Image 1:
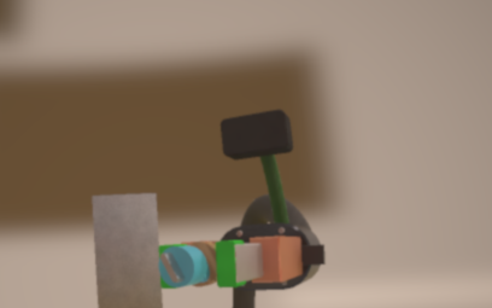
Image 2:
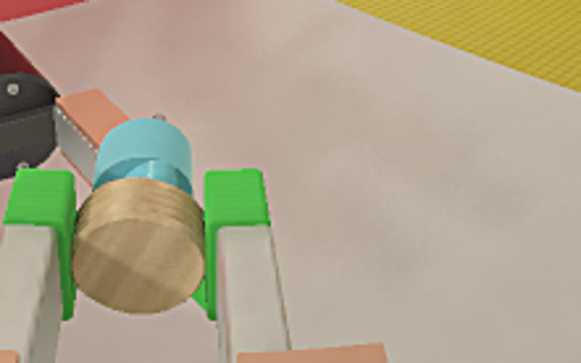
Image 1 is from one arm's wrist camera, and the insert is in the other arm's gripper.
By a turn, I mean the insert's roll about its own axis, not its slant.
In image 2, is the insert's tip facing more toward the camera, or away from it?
away
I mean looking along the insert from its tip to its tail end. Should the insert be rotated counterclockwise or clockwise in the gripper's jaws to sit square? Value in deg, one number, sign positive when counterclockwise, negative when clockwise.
-28
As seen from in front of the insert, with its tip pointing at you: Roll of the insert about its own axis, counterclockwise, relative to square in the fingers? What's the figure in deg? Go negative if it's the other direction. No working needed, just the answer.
28
